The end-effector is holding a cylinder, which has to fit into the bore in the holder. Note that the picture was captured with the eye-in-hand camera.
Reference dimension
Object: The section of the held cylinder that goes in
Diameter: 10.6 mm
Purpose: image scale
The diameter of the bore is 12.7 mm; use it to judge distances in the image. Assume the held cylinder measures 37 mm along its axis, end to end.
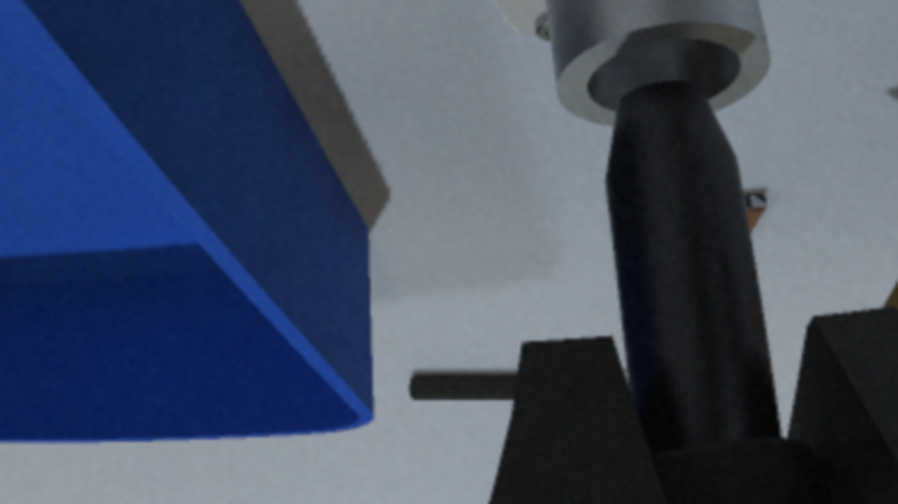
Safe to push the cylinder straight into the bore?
Yes. It's lined up and straight, so guide it straight in.
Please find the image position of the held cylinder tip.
(660, 101)
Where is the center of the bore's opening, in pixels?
(664, 78)
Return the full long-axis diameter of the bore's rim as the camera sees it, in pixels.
156 px
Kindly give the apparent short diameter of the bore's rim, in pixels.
72 px
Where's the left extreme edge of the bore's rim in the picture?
(587, 91)
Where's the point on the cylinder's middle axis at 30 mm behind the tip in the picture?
(711, 469)
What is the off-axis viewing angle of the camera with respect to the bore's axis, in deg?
63 deg
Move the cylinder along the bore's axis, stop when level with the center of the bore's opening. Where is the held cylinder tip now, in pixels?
(657, 82)
